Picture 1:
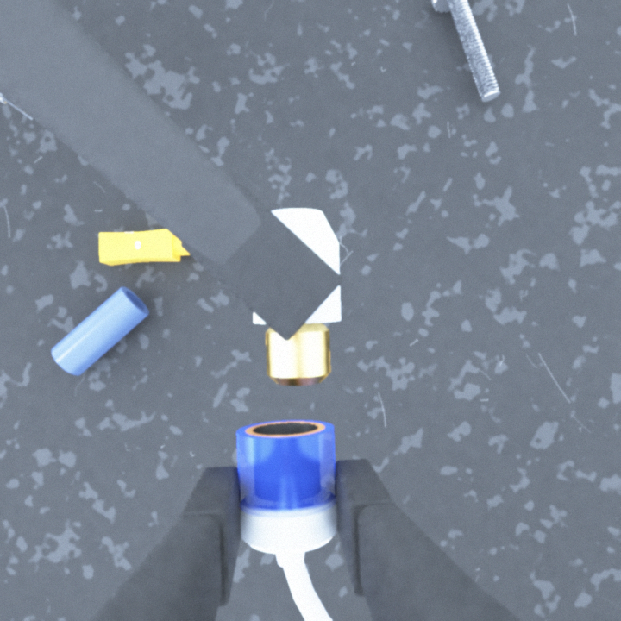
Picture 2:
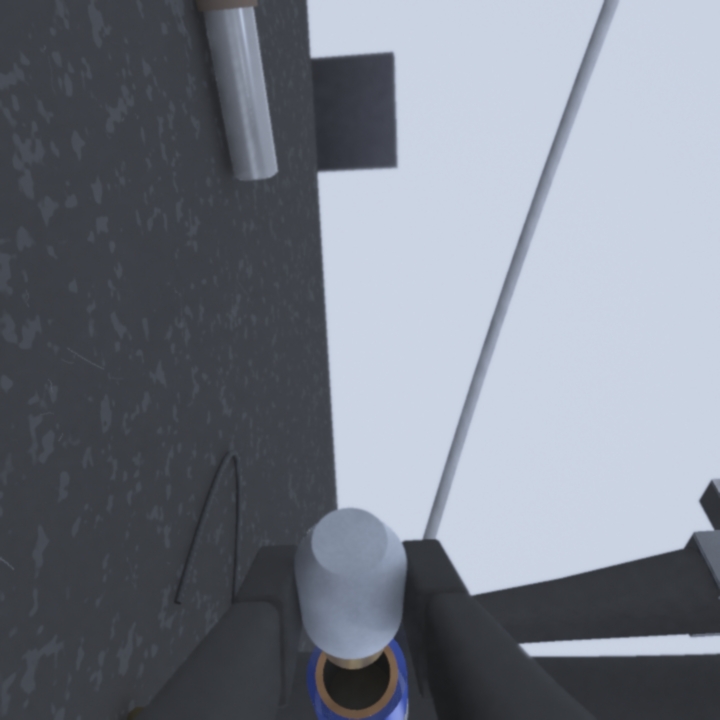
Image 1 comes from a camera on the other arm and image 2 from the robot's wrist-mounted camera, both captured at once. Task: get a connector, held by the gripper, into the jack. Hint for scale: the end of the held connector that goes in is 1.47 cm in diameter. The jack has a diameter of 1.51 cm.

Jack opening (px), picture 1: (285, 428)
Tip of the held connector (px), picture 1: (299, 382)
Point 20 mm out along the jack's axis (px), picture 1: (282, 341)
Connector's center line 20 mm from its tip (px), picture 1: (296, 295)
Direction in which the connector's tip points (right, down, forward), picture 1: [0.03, 1.00, 0.02]
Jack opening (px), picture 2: (356, 672)
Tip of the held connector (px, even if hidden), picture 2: (352, 636)
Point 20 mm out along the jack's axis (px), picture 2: (349, 635)
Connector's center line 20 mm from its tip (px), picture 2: (351, 592)
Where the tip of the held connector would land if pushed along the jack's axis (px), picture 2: (356, 655)
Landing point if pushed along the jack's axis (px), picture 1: (301, 428)
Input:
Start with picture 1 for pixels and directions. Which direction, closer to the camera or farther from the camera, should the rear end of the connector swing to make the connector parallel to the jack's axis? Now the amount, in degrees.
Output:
3.5° farther
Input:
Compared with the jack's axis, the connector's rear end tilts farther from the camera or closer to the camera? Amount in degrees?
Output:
3.5° closer
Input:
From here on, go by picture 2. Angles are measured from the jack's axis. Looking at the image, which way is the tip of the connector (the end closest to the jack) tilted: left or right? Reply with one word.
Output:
left
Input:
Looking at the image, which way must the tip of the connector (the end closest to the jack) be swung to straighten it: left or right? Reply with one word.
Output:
right
